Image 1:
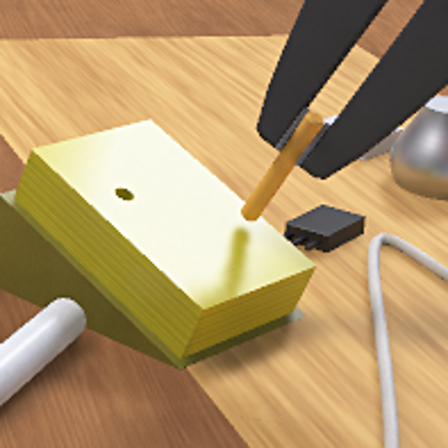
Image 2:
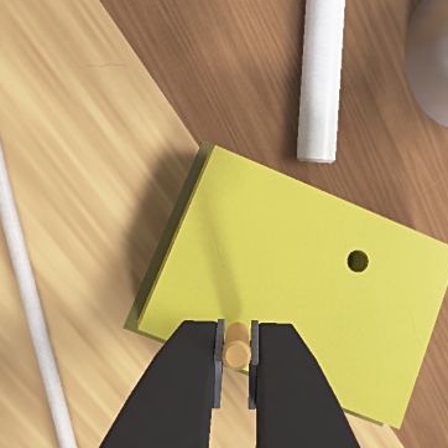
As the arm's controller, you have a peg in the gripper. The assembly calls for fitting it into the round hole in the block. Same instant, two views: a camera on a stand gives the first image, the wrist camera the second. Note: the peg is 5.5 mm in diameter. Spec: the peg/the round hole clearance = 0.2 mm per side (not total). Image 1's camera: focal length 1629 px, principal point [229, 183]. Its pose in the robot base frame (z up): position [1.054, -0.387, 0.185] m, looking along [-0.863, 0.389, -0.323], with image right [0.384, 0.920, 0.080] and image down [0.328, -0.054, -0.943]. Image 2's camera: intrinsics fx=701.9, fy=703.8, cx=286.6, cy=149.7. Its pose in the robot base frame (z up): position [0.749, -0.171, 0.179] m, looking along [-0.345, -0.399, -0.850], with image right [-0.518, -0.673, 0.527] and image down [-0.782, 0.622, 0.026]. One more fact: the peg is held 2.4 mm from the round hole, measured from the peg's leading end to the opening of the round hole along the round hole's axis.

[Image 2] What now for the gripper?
Swing the peg's rear end 8° to the right, pivoting on its tip. Shift the peg 31.7 mm to the right and 17.2 mm toward the top of the picture. Then slide it straight in.
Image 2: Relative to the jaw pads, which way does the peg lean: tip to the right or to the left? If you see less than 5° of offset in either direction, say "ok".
ok
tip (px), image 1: [247, 216]
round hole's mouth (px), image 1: [124, 194]
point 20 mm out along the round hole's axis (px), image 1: [147, 136]
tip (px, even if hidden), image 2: [237, 333]
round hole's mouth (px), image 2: [357, 261]
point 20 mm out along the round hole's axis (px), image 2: [384, 263]
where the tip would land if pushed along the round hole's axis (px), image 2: [236, 332]
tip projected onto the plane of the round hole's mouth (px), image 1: [244, 222]
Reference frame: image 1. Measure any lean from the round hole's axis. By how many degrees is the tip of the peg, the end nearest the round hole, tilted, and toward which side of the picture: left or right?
8° to the left
